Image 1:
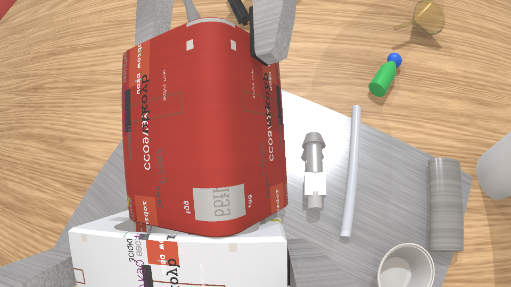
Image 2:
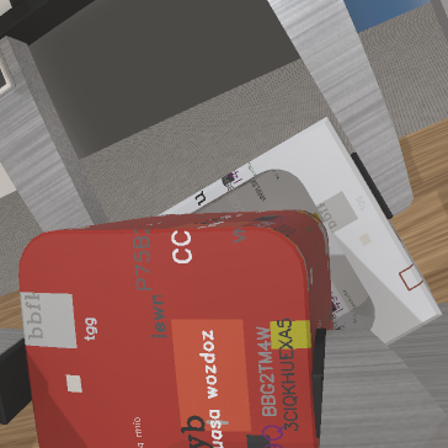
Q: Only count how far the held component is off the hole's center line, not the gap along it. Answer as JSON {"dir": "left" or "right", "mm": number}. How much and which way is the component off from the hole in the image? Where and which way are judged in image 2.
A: {"dir": "left", "mm": 4.4}
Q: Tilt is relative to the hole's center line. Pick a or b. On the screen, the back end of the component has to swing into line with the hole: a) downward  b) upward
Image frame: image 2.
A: a
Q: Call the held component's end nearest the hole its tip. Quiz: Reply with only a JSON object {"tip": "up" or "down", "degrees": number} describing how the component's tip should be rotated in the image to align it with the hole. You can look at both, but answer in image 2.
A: {"tip": "up", "degrees": 4}
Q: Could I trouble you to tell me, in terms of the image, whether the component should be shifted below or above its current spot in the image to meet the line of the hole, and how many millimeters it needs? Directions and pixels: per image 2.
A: Above, 4.6 mm
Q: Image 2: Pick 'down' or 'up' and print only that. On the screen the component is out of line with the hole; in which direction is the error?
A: down
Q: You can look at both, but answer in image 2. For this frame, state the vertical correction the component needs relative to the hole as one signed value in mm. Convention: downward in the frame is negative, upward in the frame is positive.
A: +4.6 mm
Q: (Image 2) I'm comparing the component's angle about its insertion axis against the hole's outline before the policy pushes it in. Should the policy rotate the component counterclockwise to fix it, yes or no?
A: Yes.
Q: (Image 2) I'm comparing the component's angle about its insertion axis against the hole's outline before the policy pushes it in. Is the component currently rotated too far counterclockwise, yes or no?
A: No.
